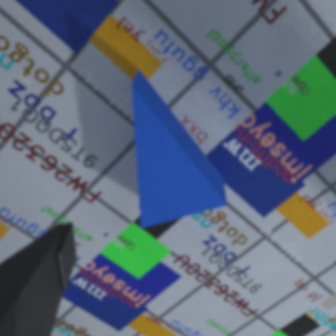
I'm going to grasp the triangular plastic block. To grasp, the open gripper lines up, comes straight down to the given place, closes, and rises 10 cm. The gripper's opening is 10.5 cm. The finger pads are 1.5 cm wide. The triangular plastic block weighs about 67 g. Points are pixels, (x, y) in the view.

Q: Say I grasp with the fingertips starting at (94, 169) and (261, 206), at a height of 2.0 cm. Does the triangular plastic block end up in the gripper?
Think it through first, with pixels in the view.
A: Way in: clear.
The fingers overlap it by 1.2 cm from their tips.
Width at the pads: 5.3 cm
Once gripped, the pads press on it about 5° from head-on.
Weight: about 67 g
Center of mass: (169, 165), 1.6 cm horizontally from the middle of where it's gripped
The pads can hold that.
Answer: Yes.
